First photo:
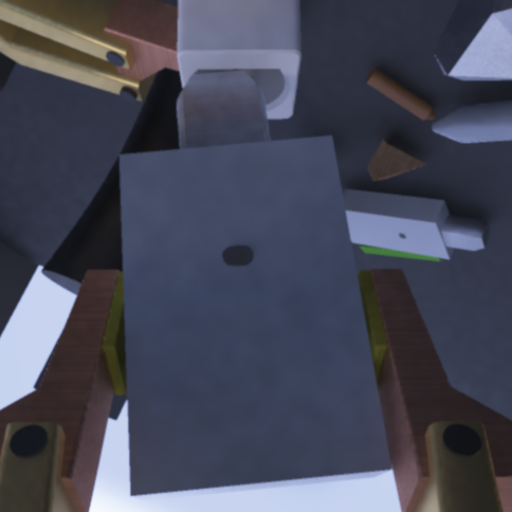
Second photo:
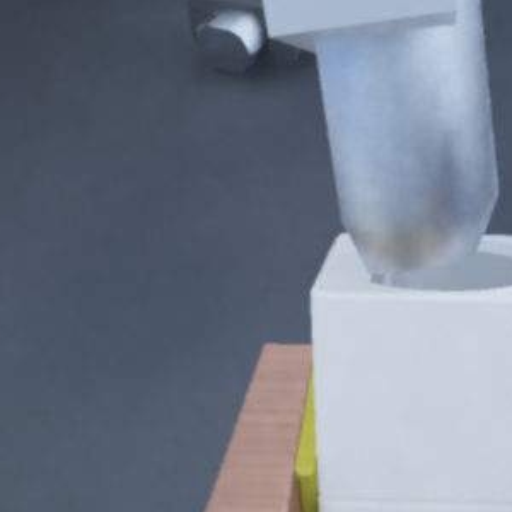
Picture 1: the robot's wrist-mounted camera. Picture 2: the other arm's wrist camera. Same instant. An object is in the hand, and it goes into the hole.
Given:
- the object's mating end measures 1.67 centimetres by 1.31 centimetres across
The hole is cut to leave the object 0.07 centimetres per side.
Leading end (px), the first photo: [218, 85]
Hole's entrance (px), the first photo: [239, 89]
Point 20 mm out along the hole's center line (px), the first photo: [239, 183]
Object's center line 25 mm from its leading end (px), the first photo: [230, 198]
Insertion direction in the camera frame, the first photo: [0.00, -0.98, 0.20]
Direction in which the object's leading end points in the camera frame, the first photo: [-0.10, -0.94, 0.34]
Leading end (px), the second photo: [410, 260]
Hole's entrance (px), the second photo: [443, 261]
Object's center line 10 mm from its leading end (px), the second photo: [395, 144]
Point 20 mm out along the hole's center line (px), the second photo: [449, 29]
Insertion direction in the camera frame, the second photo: [-0.01, 0.91, 0.42]
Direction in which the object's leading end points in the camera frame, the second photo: [0.13, 0.94, 0.33]
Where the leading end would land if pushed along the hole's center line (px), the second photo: [410, 272]
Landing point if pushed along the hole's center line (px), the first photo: [218, 80]

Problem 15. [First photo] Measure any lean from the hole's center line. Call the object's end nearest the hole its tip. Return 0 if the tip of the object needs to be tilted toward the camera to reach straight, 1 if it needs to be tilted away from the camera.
0

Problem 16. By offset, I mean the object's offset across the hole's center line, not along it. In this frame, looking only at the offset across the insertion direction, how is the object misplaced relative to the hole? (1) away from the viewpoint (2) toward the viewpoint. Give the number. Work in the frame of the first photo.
2

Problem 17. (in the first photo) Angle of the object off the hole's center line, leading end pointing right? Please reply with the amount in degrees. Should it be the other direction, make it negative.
-5

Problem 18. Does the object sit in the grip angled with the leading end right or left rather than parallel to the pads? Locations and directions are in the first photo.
Left

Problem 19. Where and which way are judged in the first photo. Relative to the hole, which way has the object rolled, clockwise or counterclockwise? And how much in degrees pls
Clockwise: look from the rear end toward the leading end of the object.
0 degrees

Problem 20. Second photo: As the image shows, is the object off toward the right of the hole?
No

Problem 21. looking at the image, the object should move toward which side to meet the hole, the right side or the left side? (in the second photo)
the right side
